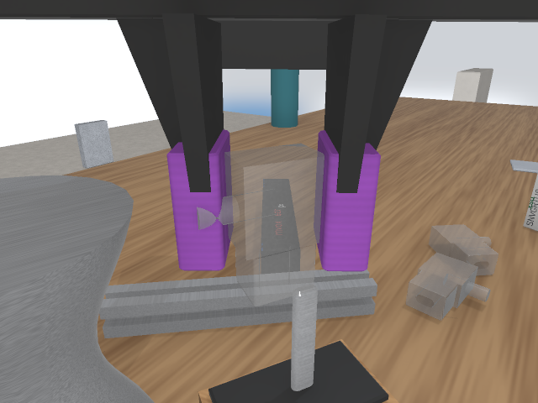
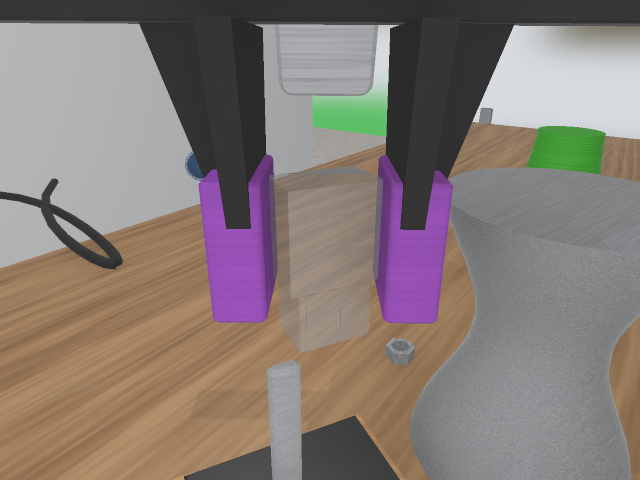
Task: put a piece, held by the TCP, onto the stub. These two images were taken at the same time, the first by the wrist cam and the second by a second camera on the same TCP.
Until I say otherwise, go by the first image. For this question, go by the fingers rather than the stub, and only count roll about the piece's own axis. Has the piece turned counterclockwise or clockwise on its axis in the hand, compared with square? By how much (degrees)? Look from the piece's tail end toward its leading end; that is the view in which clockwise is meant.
counterclockwise, 26 deg
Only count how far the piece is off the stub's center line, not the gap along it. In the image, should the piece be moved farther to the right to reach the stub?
Yes
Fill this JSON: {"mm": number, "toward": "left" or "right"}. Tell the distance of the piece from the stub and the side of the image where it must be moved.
{"mm": 8, "toward": "right"}
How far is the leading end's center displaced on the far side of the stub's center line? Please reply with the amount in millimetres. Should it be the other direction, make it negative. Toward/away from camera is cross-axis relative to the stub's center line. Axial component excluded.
-7
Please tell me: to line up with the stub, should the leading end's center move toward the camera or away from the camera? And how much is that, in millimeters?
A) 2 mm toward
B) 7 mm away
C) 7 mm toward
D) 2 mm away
B
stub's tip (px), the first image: (305, 287)
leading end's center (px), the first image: (274, 284)
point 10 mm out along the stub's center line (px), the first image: (306, 256)
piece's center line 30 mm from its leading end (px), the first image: (275, 172)
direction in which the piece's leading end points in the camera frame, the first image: [0.00, 0.92, 0.39]
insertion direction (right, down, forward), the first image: [0.00, 0.92, 0.38]
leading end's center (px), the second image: (323, 328)
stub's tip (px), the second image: (283, 365)
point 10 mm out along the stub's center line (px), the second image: (282, 325)
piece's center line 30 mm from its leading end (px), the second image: (324, 199)
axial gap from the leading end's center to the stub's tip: 5 mm
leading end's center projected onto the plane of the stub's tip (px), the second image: (323, 347)
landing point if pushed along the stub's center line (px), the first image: (274, 301)
